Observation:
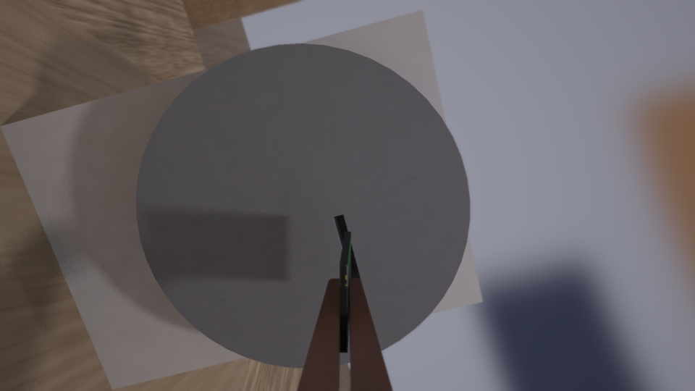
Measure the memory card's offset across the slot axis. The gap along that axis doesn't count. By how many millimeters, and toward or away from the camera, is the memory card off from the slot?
1 mm away from the camera.
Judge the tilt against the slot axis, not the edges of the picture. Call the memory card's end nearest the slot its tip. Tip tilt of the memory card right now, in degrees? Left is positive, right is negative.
-2°
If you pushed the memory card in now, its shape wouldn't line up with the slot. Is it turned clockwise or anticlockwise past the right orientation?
It's turned clockwise past it.
